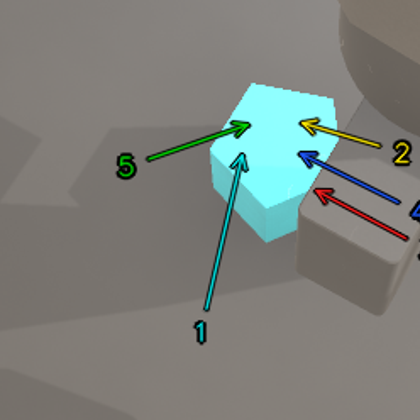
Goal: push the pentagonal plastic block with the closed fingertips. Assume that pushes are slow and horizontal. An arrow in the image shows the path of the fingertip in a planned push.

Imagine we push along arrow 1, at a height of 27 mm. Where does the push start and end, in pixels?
From [206, 309] to [242, 155]

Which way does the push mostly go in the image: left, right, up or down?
up

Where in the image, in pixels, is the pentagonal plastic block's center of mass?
[280, 162]

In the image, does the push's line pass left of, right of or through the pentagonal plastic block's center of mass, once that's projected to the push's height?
Left of it

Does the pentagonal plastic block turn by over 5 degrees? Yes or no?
Yes
